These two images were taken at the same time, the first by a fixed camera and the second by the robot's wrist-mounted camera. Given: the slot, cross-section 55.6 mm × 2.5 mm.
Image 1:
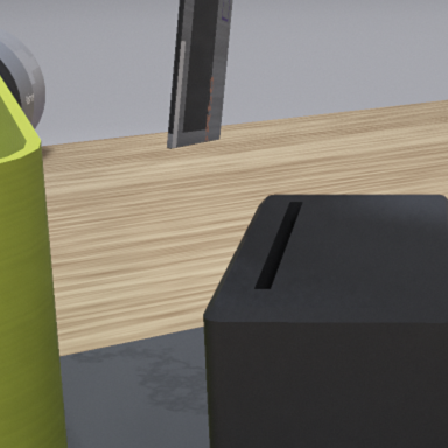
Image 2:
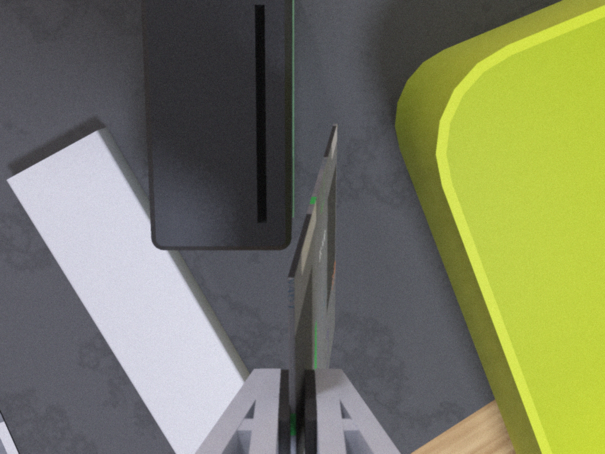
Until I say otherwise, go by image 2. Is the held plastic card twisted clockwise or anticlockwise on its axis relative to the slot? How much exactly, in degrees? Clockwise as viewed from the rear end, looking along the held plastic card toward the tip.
0°
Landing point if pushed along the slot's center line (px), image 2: (332, 220)
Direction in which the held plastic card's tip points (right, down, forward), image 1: [-0.11, 0.98, 0.15]
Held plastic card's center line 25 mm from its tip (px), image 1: (208, 8)

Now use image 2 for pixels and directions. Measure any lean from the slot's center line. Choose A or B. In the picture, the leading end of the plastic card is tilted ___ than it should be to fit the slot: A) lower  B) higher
B
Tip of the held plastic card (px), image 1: (196, 143)

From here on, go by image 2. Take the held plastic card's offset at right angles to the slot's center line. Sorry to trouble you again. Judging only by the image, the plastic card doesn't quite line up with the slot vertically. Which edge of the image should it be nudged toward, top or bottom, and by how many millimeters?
Top, 27 mm
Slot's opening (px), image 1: (281, 239)
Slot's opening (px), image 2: (260, 117)
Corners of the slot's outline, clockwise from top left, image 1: (290, 201), (303, 201), (270, 289), (253, 289)
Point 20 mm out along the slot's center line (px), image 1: (278, 122)
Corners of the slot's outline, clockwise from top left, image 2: (254, 4), (264, 4), (266, 223), (257, 223)
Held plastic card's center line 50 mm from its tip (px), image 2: (315, 326)
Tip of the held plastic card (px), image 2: (334, 229)
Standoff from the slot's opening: 11 mm

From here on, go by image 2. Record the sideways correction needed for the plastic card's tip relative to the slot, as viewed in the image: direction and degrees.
Left, 7°
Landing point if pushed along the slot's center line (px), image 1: (199, 202)
